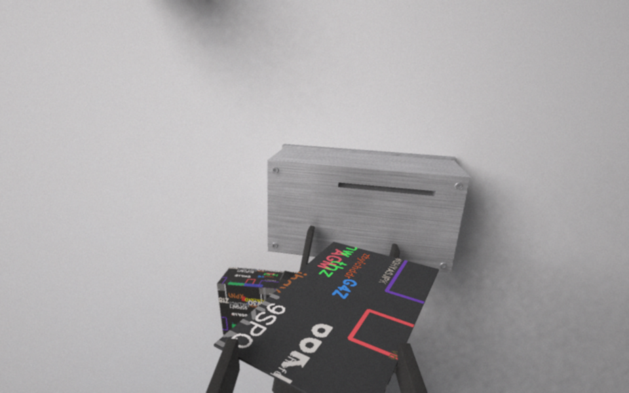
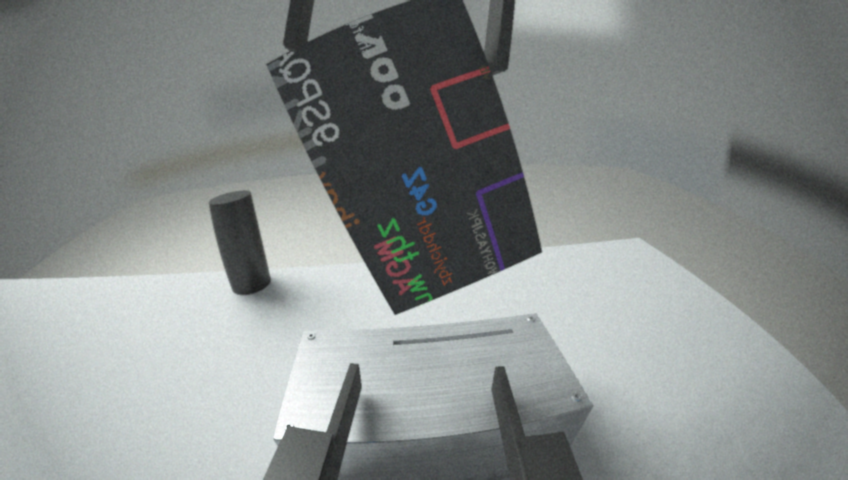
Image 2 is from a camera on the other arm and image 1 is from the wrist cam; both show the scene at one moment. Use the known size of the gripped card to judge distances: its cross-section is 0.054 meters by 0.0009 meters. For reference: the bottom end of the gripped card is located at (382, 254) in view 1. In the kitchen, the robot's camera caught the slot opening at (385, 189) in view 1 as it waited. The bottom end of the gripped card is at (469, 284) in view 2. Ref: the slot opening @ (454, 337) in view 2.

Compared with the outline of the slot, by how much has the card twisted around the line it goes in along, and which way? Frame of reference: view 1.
Anticlockwise, 2.1°.
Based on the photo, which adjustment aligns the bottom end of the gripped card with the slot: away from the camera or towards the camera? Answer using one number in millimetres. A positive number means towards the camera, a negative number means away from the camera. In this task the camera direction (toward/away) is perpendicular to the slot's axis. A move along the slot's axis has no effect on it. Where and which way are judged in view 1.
+21
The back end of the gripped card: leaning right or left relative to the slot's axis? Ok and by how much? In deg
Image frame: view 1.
Left, 20.4°
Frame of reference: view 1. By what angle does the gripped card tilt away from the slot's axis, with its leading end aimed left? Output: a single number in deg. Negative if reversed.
-20.4
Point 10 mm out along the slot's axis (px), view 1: (386, 194)
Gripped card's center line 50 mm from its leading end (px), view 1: (337, 311)
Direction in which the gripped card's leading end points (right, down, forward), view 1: [0.50, -0.28, 0.82]
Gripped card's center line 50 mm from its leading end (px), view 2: (412, 139)
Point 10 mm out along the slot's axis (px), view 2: (455, 321)
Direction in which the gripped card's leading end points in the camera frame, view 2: [0.36, 0.83, 0.43]
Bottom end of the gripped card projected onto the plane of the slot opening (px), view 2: (463, 371)
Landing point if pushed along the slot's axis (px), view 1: (381, 221)
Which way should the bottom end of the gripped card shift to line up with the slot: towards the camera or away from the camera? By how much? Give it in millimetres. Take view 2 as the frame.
Away, 21 mm
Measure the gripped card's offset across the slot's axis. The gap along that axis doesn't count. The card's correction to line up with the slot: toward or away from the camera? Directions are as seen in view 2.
Away
